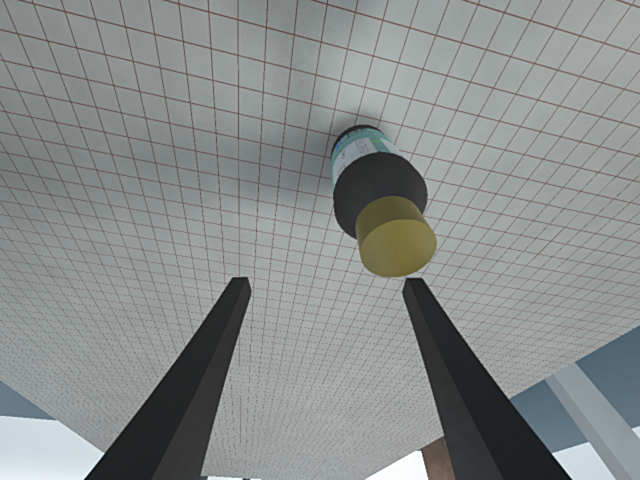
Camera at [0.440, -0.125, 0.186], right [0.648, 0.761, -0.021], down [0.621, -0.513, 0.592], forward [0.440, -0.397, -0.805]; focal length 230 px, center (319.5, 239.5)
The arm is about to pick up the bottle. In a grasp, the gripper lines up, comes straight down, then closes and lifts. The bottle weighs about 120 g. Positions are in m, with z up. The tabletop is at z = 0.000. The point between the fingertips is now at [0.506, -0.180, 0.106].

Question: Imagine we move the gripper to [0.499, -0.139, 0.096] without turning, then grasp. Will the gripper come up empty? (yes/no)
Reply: no
